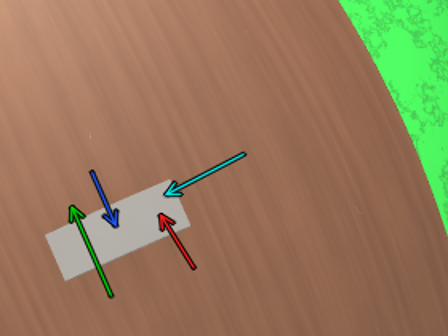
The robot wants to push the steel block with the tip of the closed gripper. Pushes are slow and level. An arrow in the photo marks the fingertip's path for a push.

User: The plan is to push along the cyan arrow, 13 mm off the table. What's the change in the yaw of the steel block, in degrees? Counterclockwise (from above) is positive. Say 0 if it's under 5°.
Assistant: 0
